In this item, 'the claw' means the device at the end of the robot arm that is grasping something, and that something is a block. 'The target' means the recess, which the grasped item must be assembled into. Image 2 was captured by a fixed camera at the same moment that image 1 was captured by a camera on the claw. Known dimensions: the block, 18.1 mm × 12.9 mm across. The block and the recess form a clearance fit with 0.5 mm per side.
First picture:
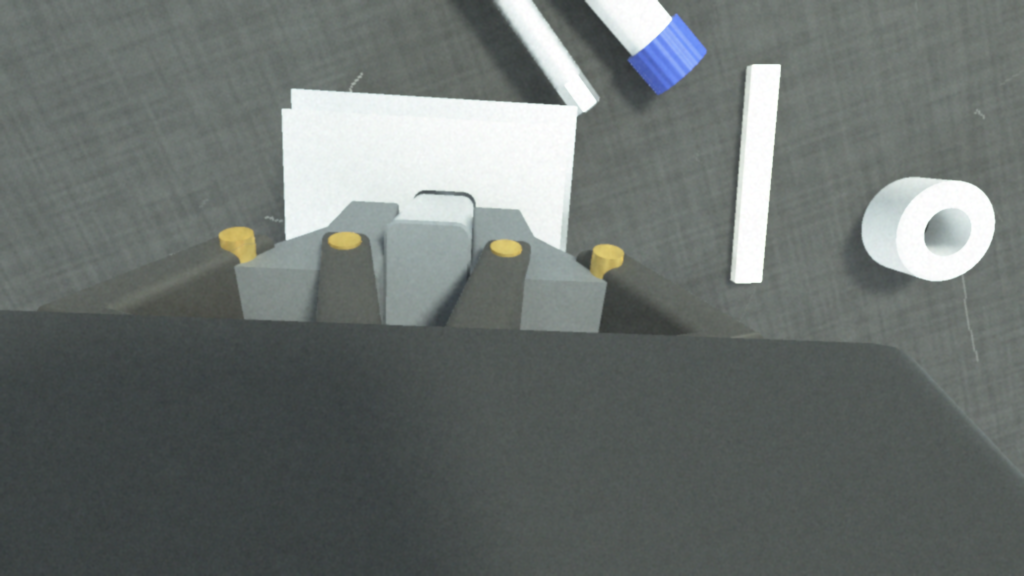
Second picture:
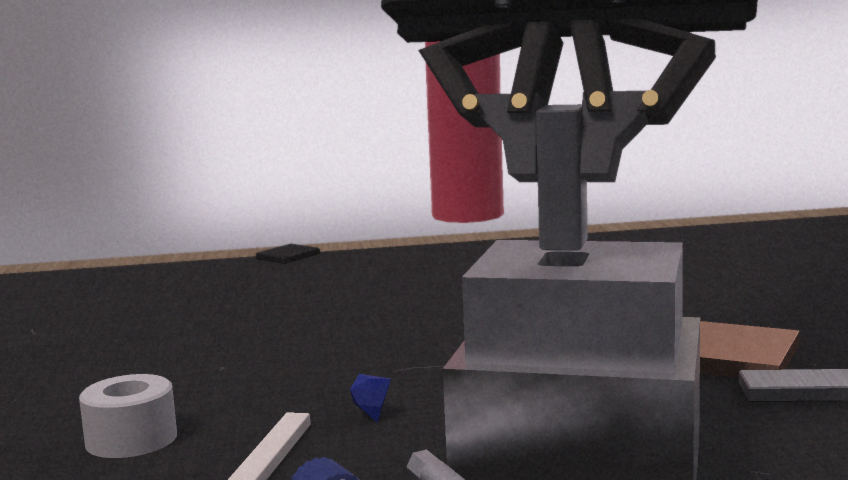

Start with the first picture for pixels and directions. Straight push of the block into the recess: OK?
Yes. It's lined up and straight, so push it straight in.
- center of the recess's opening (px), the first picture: x=443, y=233
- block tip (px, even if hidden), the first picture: x=442, y=237
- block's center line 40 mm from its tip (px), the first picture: x=427, y=278
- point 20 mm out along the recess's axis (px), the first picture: x=438, y=249
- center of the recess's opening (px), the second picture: x=563, y=258
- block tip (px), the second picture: x=563, y=244
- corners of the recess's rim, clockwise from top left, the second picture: x=546, y=251, x=590, y=252, x=582, y=266, x=536, y=265
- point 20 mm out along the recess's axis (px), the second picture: x=562, y=194
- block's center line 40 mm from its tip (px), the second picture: x=561, y=113
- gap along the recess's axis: 4.6 mm
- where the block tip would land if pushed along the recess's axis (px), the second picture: x=564, y=258
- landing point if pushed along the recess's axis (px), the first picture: x=443, y=233
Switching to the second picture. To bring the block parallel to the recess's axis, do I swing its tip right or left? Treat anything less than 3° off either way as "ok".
ok
